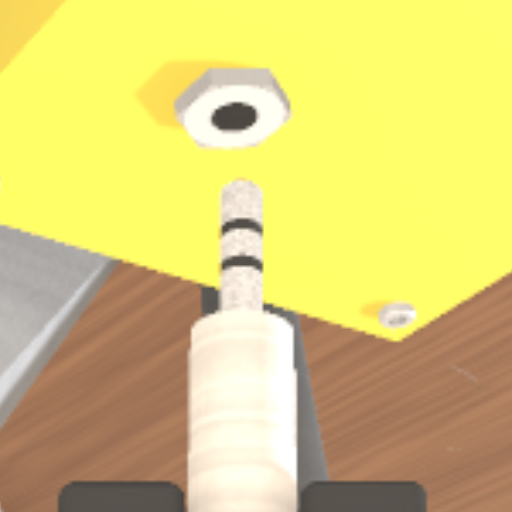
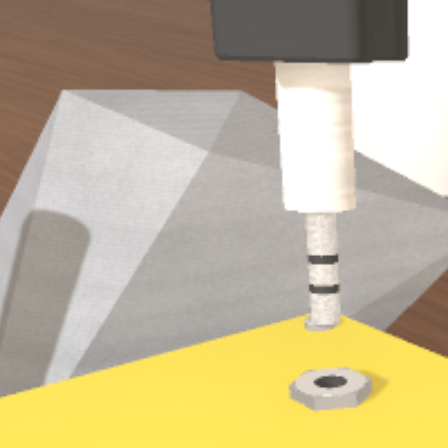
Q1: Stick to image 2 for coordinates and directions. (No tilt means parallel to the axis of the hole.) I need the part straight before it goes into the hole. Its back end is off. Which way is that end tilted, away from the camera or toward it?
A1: Away from the camera.
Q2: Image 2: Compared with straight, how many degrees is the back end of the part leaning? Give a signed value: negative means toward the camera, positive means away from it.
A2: +6°
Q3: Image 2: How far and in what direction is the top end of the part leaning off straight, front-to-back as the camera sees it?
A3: 6° away from the camera
